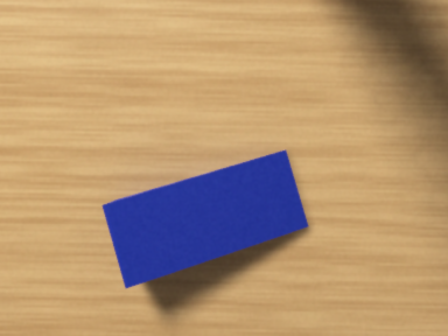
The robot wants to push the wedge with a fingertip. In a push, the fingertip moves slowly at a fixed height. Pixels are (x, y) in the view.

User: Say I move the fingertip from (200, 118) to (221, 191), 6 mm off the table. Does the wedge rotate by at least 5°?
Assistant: Yes
